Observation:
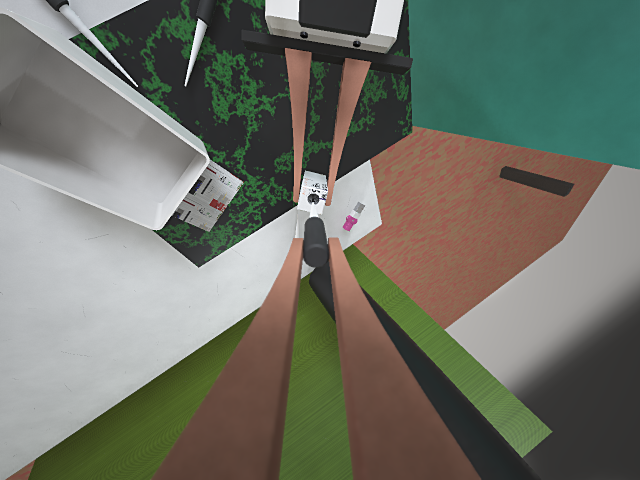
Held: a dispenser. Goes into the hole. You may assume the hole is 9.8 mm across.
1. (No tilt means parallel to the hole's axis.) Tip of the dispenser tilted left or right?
Left
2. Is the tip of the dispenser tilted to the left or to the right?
The tip is tilted to the left.
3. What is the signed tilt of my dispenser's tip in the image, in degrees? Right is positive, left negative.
-2°
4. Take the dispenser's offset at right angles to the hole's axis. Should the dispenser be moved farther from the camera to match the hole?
No
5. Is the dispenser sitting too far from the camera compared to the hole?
Yes
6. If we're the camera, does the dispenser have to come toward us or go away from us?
toward us
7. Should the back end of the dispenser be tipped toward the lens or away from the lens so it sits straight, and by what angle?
Away from the lens, 5°
